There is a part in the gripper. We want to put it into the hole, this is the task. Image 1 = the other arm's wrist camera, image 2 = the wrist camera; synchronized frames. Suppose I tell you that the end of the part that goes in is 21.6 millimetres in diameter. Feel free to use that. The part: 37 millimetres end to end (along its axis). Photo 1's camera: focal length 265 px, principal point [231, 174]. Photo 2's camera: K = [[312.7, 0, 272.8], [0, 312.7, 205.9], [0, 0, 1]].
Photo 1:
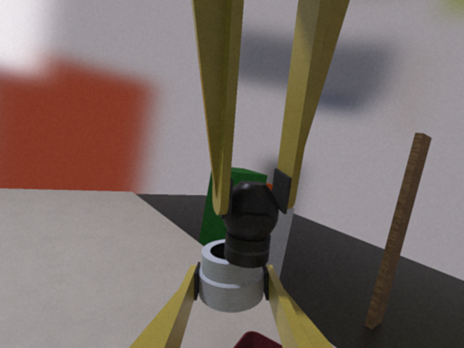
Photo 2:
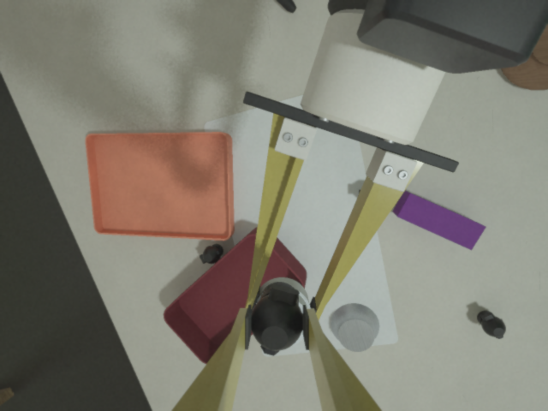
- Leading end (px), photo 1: [245, 258]
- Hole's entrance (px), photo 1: [231, 250]
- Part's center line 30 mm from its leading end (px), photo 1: [251, 197]
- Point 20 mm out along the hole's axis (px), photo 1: [232, 214]
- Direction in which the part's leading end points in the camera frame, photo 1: [-0.08, 0.99, 0.11]
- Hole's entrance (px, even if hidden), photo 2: [282, 322]
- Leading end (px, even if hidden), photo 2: [280, 298]
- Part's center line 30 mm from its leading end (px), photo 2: [275, 329]
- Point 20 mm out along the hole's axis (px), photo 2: [283, 344]
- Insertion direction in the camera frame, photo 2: [0.01, -0.21, 0.98]
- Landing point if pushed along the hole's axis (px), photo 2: [280, 295]
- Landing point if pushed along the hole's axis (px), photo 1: [245, 264]

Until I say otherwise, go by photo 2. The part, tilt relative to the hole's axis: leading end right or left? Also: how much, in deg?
Right, 4 degrees

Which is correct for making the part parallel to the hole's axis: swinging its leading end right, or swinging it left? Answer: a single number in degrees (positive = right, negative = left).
-4

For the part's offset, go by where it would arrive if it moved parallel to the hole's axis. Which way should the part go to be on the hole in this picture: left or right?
right

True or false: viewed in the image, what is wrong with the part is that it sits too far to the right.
False

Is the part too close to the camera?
Yes.

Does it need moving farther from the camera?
Yes.

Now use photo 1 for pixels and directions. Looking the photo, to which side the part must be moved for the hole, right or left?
Left

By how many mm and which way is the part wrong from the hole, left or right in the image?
7.3 mm right
